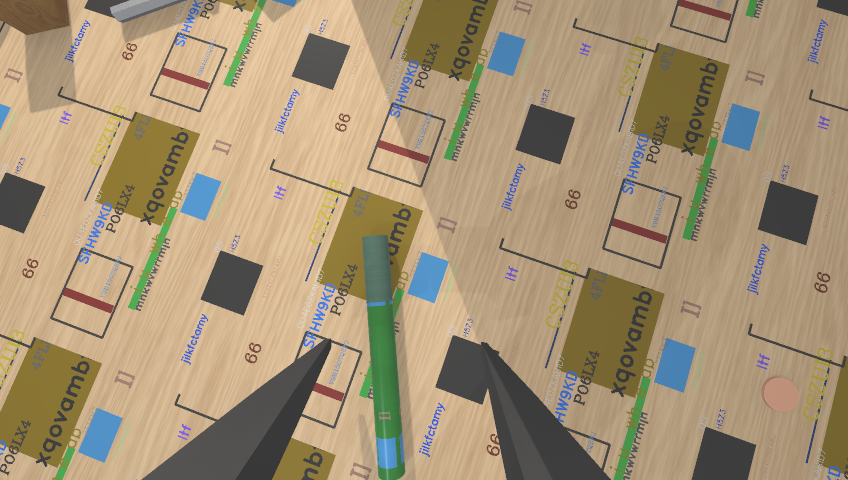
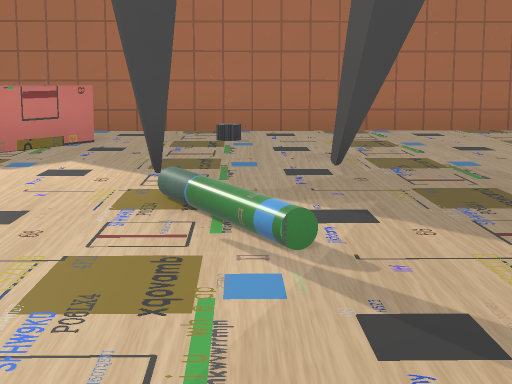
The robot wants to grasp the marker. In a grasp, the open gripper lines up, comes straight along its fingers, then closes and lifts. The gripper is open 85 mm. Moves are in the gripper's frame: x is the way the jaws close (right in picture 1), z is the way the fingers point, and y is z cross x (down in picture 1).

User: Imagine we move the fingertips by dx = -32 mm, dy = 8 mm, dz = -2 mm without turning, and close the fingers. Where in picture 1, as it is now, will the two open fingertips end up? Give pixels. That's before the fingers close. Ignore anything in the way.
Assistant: [275, 356] and [424, 359]

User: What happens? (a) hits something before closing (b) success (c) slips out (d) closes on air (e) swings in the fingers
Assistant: d
